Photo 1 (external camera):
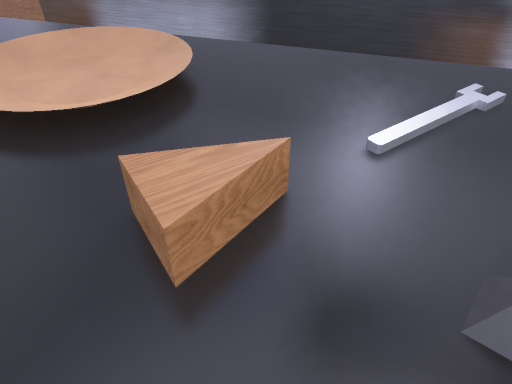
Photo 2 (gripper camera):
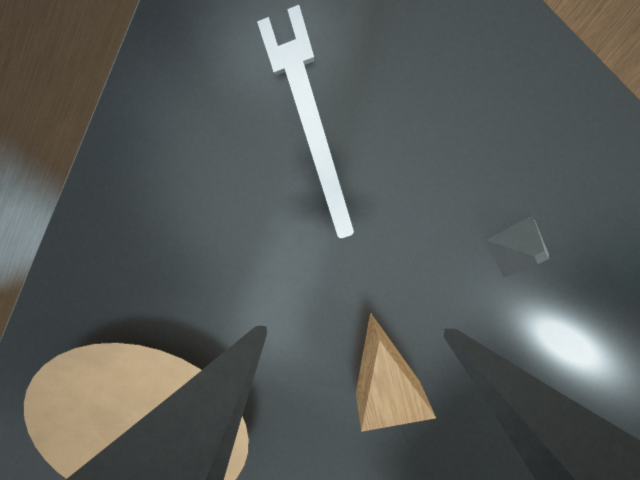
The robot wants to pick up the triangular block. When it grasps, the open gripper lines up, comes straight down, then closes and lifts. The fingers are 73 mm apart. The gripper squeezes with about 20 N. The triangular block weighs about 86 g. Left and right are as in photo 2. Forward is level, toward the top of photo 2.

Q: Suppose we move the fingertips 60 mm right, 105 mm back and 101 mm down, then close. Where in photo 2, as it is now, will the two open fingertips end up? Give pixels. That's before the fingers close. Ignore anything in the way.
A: (363, 361) and (443, 362)

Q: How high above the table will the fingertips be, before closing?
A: 33 mm

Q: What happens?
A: It's held firmly, and lifts cleanly.

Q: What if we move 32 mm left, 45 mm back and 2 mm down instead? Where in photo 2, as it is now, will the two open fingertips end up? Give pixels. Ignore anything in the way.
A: (206, 408) and (361, 411)

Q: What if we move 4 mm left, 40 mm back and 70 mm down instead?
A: (284, 318) and (386, 319)
